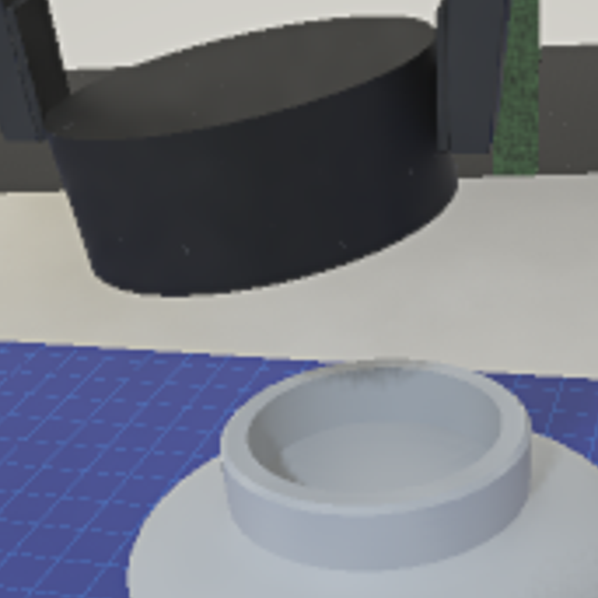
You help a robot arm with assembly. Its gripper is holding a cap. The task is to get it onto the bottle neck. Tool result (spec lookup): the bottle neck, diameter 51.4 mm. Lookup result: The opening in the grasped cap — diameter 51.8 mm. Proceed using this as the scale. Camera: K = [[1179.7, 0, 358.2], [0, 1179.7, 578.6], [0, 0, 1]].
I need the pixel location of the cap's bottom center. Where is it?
[273, 218]

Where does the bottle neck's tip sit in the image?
[374, 424]

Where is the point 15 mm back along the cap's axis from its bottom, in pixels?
[248, 115]

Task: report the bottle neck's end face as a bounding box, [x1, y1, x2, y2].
[225, 358, 523, 505]

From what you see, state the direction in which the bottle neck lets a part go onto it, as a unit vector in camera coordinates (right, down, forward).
[0.07, 0.81, 0.59]

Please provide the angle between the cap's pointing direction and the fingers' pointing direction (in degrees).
12

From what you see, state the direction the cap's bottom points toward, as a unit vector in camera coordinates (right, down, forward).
[0.19, 0.80, 0.57]

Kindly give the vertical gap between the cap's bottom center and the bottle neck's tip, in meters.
0.035

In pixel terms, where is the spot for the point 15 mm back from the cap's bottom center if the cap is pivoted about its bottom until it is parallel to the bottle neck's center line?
[260, 114]

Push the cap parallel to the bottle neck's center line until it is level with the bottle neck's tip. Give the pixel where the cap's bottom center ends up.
[296, 421]

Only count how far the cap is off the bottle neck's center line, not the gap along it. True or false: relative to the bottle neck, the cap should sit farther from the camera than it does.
False

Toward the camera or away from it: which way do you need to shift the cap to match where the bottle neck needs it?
Toward

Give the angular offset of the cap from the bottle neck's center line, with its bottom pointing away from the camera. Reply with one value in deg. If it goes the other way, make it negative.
-1

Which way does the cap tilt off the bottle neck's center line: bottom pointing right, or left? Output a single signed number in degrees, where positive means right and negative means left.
7

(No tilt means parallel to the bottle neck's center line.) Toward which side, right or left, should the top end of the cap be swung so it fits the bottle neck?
right

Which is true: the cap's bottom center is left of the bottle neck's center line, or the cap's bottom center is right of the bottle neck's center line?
left
